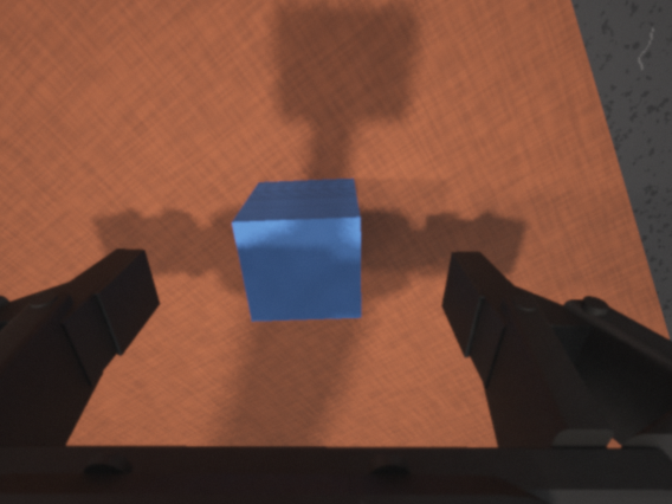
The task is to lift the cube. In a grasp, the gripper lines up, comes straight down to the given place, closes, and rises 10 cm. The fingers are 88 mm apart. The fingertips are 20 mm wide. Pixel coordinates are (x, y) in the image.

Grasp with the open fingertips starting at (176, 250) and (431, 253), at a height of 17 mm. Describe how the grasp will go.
It's held firmly, and lifts cleanly.
